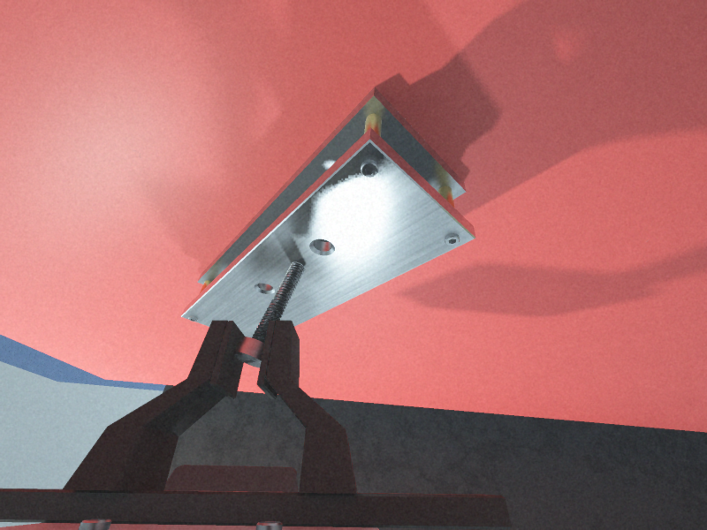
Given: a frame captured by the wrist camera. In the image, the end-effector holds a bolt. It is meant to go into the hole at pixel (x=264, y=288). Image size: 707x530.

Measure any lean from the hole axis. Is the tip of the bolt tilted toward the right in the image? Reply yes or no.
yes
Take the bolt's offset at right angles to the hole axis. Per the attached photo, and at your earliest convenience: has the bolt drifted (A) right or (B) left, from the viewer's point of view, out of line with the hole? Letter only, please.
A
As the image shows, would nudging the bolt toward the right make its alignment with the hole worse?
Yes
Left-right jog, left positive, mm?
11 mm
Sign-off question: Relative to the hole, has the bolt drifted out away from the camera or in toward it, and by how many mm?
In toward the camera, 25 mm
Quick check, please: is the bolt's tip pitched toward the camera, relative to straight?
Yes
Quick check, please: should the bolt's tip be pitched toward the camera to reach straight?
No
